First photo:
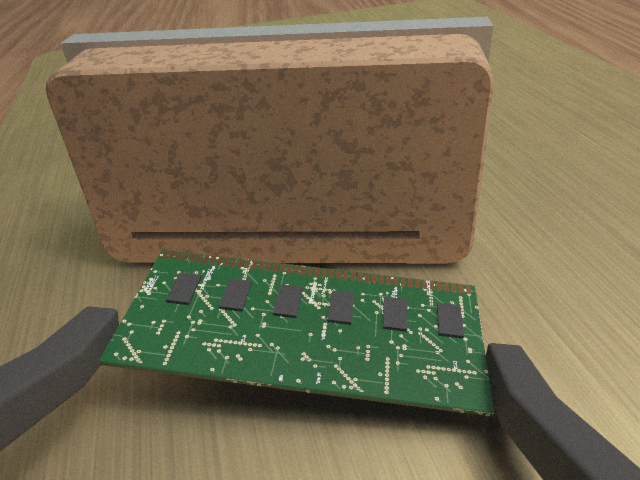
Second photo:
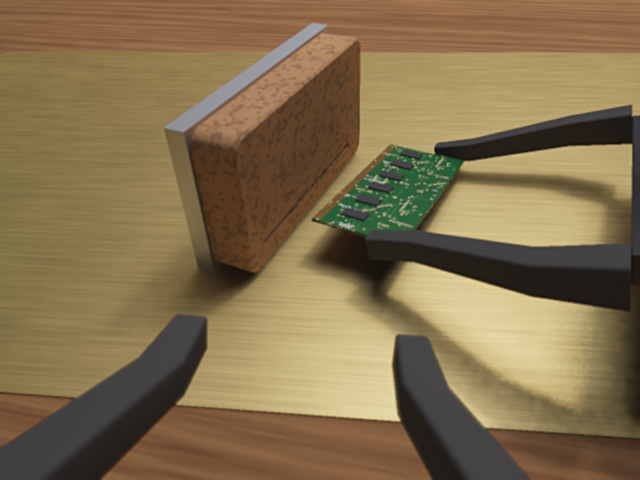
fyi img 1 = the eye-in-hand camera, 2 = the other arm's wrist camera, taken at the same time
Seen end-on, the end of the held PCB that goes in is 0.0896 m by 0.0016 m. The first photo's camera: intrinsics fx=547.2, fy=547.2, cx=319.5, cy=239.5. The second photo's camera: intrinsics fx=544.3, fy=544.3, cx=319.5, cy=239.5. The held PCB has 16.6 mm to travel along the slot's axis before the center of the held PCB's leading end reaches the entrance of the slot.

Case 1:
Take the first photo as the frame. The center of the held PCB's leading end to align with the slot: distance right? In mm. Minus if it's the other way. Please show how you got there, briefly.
Leading end at (315, 268), slot at (271, 235)
Gap along the axis ≈ 16.6 mm
Pushed straight in, it lands at (320, 234)
Its miss has a component of 47.0 px right
Scale that way ≈ 3.22 px/mm
Offset = 47.0 / 3.22 = 14.6 mm
Answer: -14.6

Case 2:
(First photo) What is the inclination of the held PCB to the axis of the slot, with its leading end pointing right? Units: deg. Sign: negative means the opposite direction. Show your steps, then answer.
Leading end at (315, 268)
30 mm back along its center line: (299, 348)
If it were straight, that would be at (304, 348)
The difference has a component of 5.2 px left
At about 4.13 px/mm, that's 5.2 / 4.13 = 1.3 mm
Its back end leans asin(1.3 / 30) = 2° that way, so its leading end points right
Answer: 2

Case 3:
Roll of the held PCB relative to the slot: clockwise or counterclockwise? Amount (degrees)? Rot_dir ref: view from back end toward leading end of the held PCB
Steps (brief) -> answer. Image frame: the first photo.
Across its leading end, its midline runs from (170, 252) to (466, 286)
Matched to the slot, that would run from (172, 264) to (468, 273)
So it's rolled about 6° clockwise
Answer: Clockwise, 6°

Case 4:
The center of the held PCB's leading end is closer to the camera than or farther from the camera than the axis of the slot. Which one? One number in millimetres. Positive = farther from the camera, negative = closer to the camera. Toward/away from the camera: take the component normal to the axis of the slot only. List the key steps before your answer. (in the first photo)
The first photo: leading end at (315, 268), slot at (271, 235)
The second photo: leading end at (355, 177), slot at (311, 187)
Let g be the gap along the axis, d the offset away from the first photo's camera, and s the offset to the right in the first photo
s ≈ 14.6 mm
In the first photo it looks 6.2 mm out along the axis: 0.61 g + 0.79 d - 0.05 s = 6.2
In the second photo it looks 19.9 mm out along the axis: 0.92 g + 0.16 d + 0.36 s = 19.9
Solving: g = 16.6 mm, d = -4.1 mm
Answer: -4.1

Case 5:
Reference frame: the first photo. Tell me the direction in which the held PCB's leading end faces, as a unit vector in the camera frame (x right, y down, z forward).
[0.12, -0.60, 0.79]

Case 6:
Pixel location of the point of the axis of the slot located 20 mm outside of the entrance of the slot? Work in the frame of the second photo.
(349, 196)

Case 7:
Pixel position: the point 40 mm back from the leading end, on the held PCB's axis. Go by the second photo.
(433, 197)

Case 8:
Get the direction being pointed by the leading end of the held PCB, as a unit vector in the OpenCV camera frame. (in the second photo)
[-0.88, -0.28, 0.38]

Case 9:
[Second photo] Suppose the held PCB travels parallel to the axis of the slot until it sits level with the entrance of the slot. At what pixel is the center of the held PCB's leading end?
(325, 171)
